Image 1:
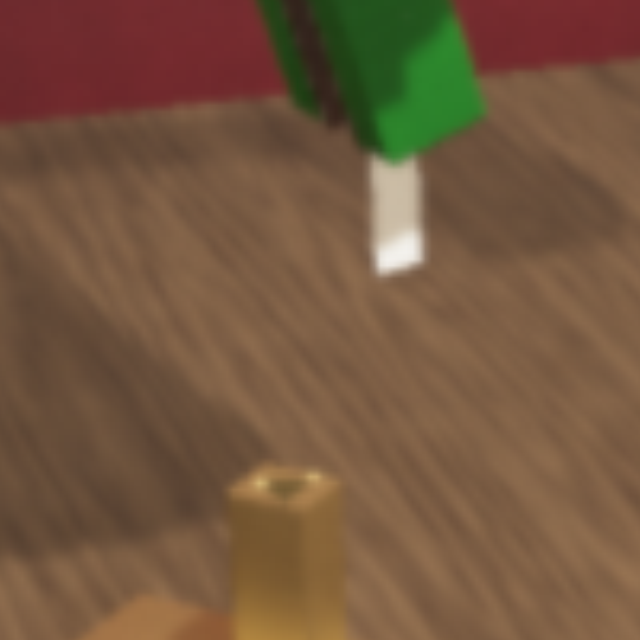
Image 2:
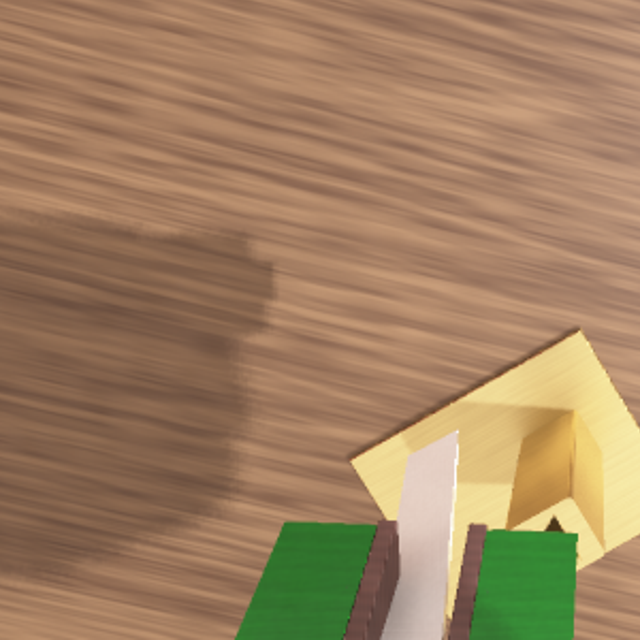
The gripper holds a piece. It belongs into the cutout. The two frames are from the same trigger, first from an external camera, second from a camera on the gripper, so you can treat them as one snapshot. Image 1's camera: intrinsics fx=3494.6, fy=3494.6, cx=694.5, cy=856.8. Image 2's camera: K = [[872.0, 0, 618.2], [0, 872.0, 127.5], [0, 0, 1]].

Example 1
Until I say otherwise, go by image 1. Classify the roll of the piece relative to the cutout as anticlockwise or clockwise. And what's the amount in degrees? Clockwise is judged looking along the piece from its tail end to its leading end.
33° clockwise

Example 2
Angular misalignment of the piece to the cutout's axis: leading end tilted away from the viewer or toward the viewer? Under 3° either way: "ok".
Away

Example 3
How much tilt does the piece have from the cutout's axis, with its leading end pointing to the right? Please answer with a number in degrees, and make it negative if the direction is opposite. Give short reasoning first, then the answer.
Leading end at (392, 263)
10 mm back along its center line: (389, 213)
If it were straight, that would be at (390, 210)
The difference has a component of 1.3 px to the left
At about 5.61 px/mm, that's 1.3 / 5.61 = 0.2 mm
Its tail end leans asin(0.2 / 10) = 1° that way, so its leading end points to the right
Final answer: 1

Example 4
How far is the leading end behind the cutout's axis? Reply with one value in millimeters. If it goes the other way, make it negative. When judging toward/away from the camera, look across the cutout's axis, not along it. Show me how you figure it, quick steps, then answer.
Image 1: leading end at (392, 263), cutout at (284, 486)
Image 2: leading end at (441, 453), cutout at (554, 544)
Let g be the gap along the axis, d the offset away from image 1's camera, and s the offset to the right in image 1
s ≈ 20.3 mm
In image 1 it looks 39.5 mm out along the axis: 0.91 g + 0.42 d - 0.01 s = 39.5
In image 2 it looks -19.5 mm across the axis (right is positive): -0.9 d + 0.43 s = -19.5
Solving: g = 29.2 mm, d = 31.4 mm
Final answer: 31.4
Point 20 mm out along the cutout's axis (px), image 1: (280, 381)
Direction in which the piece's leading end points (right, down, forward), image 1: [-0.02, 0.78, 0.63]
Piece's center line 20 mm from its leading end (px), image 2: (432, 532)
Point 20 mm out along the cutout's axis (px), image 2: (548, 609)
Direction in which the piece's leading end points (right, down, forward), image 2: [-0.14, -0.19, 0.97]
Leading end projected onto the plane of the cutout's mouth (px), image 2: (467, 383)
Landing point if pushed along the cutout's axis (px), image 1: (395, 413)

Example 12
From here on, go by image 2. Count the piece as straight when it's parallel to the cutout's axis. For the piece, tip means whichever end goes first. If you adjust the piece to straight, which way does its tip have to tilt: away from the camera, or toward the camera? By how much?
Away from the camera, 4 degrees

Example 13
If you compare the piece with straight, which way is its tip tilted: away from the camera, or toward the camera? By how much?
Toward the camera, 4 degrees
